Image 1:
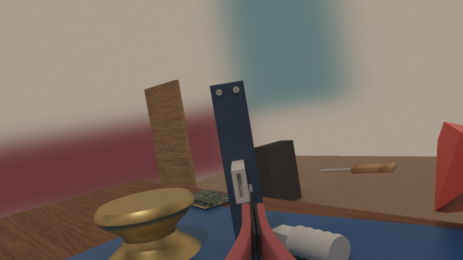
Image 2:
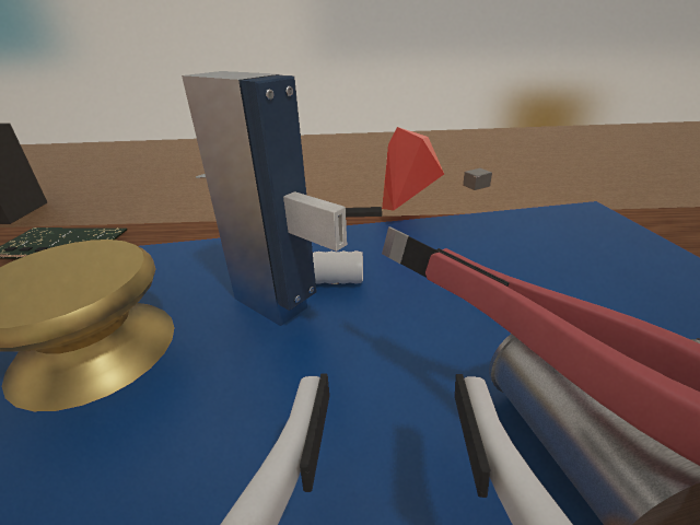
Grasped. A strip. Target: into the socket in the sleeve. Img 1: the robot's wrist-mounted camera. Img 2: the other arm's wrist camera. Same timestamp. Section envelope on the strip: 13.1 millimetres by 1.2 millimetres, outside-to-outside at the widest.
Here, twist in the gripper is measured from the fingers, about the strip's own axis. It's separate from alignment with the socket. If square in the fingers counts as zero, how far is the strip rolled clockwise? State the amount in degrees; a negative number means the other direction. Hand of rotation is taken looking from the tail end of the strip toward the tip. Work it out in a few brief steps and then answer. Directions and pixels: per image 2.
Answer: Across its tip, its midline runs from (382, 253) to (389, 226)
Square in the fingers, that would run from (382, 253) to (389, 226)
So it's rolled about 0°
=> 0

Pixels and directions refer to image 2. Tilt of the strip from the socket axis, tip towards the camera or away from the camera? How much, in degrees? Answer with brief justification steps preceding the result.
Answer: Tip at (385, 240)
20 mm back along its center line: (424, 260)
If it were straight, that would be at (426, 254)
The difference has a component of 1.4 px away from the camera
At about 1.03 px/mm, that's 1.4 / 1.03 = 1.4 mm
Its tail end leans asin(1.4 / 20) = 4° that way, so its tip points towards the camera
=> 4° towards

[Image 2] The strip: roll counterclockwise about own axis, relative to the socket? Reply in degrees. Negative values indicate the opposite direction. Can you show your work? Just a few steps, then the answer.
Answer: Across its tip, its midline runs from (382, 253) to (389, 226)
Matched to the socket, that would run from (383, 252) to (387, 227)
So it's rolled about 9° clockwise
=> -9

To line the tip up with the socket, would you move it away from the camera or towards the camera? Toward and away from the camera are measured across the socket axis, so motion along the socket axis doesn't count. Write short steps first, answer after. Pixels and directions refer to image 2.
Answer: Image 2: tip at (385, 240), socket at (341, 229)
Image 1: tip at (250, 195), socket at (240, 186)
Let g be the gap along the axis, d the offset away from image 2's camera, and s the offset downward in image 2
s ≈ -1.8 mm
In image 2 it looks 19.8 mm out along the axis: 0.79 g + 0.61 d = 19.8
In image 1 it looks 4.7 mm across the axis (right is positive): 0.89 d - 0.46 s = 4.7
Solving: g = 21.7 mm, d = 4.4 mm
=> Towards
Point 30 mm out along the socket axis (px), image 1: (241, 199)
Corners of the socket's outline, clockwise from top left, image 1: (236, 174), (240, 173), (244, 198), (240, 198)
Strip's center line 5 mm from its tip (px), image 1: (250, 199)
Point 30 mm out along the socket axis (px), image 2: (395, 248)
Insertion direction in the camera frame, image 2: [-0.77, -0.31, 0.56]
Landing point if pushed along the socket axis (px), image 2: (347, 227)
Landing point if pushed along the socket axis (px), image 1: (248, 186)

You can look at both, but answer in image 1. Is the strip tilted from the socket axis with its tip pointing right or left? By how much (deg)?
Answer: 0°

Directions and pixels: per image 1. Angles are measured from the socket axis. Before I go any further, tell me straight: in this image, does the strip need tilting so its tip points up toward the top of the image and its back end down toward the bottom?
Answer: No

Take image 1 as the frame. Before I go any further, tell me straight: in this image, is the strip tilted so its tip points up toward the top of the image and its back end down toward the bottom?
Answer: Yes
